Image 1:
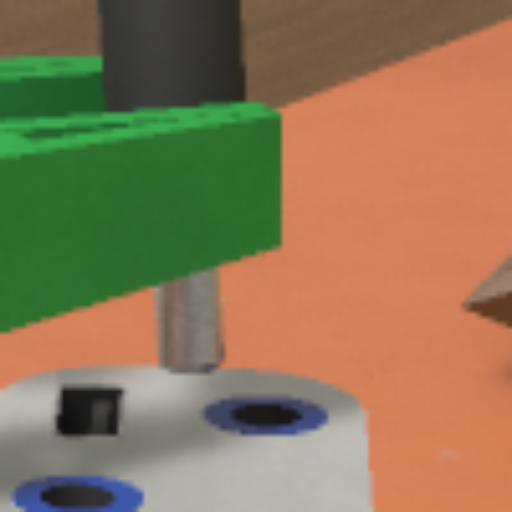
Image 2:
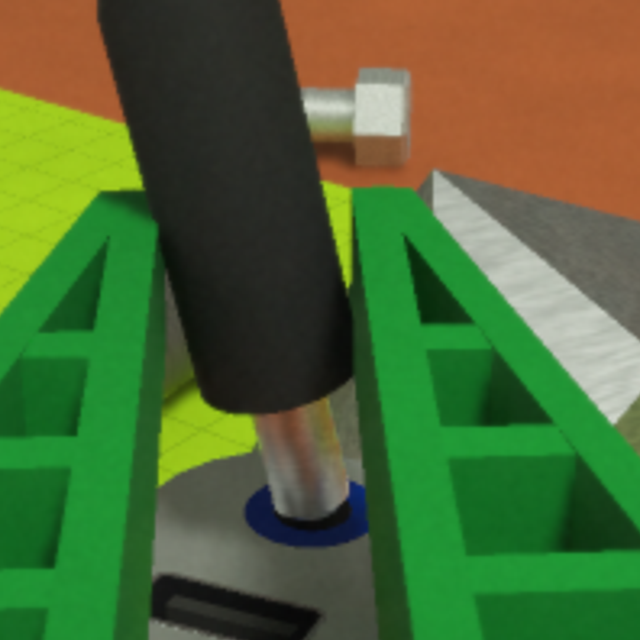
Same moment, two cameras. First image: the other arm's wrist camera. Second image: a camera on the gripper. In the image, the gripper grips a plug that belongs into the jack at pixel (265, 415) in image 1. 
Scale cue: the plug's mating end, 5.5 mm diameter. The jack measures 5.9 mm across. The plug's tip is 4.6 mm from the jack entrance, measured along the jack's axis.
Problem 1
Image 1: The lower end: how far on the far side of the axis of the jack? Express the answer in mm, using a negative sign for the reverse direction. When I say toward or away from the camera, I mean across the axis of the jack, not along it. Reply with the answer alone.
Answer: -2.9

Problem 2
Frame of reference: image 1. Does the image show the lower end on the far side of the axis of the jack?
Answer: no
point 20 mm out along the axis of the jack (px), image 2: (312, 269)
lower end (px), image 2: (314, 505)

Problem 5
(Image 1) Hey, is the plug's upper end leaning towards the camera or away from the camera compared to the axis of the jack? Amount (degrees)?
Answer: away, 10.9 degrees

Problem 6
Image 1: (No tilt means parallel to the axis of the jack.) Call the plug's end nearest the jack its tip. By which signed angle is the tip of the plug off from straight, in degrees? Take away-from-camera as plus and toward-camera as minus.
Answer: -10.9°
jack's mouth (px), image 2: (312, 510)

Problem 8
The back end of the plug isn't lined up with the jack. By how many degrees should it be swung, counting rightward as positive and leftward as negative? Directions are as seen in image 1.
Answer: +5.2°
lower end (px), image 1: (192, 371)
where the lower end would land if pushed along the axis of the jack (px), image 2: (314, 560)
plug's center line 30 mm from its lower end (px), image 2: (216, 118)
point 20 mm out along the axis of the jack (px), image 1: (273, 181)
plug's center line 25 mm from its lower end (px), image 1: (173, 64)
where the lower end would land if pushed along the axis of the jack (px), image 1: (190, 425)
